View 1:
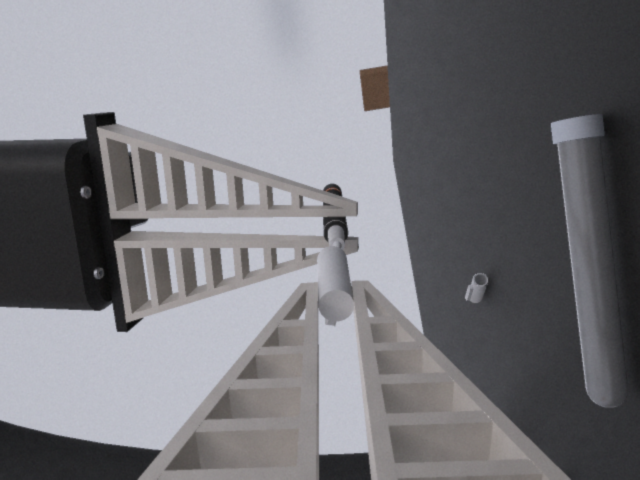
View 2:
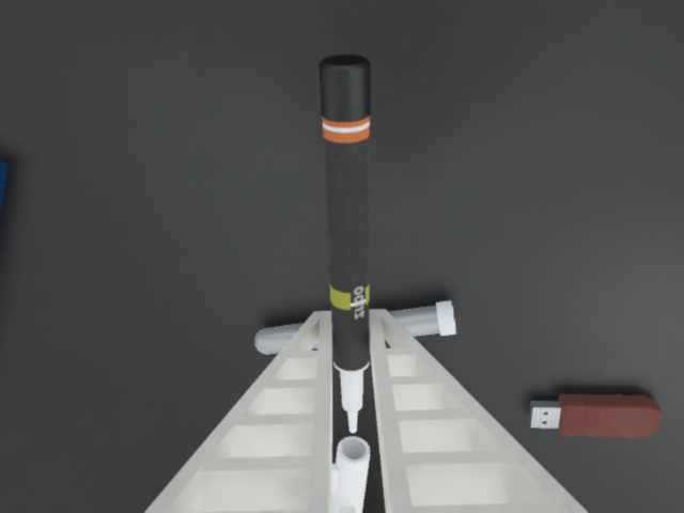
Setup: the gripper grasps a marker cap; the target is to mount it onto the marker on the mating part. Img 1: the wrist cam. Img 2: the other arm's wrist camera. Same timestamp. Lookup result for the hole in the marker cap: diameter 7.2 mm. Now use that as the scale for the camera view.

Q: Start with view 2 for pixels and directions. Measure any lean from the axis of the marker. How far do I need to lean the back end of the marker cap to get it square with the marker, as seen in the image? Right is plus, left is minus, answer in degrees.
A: 5°

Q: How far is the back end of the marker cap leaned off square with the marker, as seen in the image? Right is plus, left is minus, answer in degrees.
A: -5°

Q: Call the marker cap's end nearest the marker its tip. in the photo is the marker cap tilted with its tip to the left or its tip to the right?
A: right

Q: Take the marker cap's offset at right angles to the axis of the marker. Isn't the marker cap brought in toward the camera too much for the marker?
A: Yes

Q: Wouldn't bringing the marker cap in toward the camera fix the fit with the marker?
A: No
